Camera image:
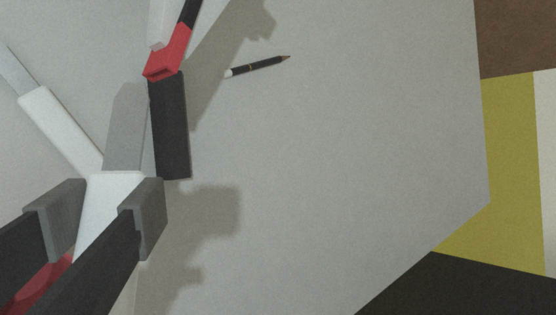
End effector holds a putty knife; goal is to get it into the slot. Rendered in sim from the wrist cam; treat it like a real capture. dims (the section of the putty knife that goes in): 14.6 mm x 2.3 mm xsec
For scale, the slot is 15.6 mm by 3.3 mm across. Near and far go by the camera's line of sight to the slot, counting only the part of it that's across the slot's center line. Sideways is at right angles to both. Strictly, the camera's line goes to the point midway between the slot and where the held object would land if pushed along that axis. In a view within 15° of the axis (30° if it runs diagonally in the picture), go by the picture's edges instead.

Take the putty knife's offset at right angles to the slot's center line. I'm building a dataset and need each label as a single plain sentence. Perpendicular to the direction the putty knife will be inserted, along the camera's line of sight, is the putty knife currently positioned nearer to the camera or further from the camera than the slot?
It is positioned nearer to the camera.
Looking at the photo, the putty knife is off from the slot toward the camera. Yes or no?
Yes
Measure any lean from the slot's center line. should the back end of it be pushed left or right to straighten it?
left
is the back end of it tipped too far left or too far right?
right
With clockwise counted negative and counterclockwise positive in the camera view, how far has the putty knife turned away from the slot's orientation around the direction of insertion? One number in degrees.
-36°
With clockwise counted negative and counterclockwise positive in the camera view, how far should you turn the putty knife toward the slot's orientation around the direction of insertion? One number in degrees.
+36°
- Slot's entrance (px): [158, 74]
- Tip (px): [134, 83]
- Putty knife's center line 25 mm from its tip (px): [126, 133]
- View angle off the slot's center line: 59 degrees
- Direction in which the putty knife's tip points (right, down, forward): [-0.02, -0.93, 0.37]
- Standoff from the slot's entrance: 1.16 cm
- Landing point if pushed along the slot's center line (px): [143, 62]
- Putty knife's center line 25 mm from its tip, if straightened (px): [114, 132]
